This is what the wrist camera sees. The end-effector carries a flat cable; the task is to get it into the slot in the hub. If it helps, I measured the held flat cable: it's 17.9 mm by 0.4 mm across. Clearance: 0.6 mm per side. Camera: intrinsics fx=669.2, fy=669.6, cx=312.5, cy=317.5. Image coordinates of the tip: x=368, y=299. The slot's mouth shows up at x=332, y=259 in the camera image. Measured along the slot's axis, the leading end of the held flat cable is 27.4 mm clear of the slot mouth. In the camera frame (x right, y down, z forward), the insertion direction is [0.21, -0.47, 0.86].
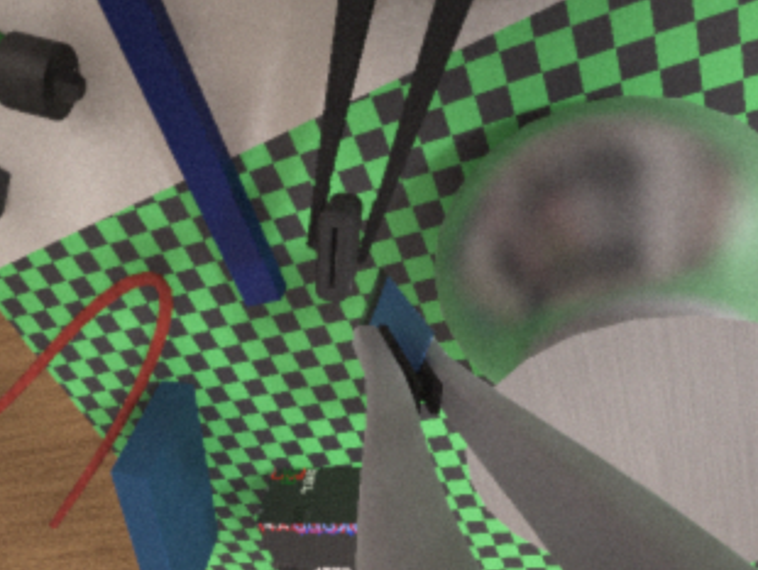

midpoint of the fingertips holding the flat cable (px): x=389, y=335
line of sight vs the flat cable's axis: 18°
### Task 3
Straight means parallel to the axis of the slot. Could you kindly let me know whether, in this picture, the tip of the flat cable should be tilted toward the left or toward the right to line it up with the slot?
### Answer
The tip should be tilted toward the right.
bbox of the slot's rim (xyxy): [328, 228, 336, 288]
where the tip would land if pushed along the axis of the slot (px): x=381, y=256
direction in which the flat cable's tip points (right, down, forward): [-0.08, -0.30, 0.95]
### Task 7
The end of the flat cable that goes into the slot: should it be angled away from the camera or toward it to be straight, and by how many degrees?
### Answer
Toward the camera, 16°
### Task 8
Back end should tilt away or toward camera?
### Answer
away
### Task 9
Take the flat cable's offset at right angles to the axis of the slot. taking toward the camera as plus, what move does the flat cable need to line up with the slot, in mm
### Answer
-6.3 mm
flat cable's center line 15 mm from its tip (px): x=379, y=317
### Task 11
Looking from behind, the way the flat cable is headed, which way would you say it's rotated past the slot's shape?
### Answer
Clockwise.
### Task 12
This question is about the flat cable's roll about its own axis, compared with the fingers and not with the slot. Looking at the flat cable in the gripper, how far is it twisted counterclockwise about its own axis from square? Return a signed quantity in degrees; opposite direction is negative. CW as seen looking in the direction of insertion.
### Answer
-16
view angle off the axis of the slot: 26°
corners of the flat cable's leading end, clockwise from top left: x=379, y=267, x=381, y=268, x=358, y=330, x=356, y=330
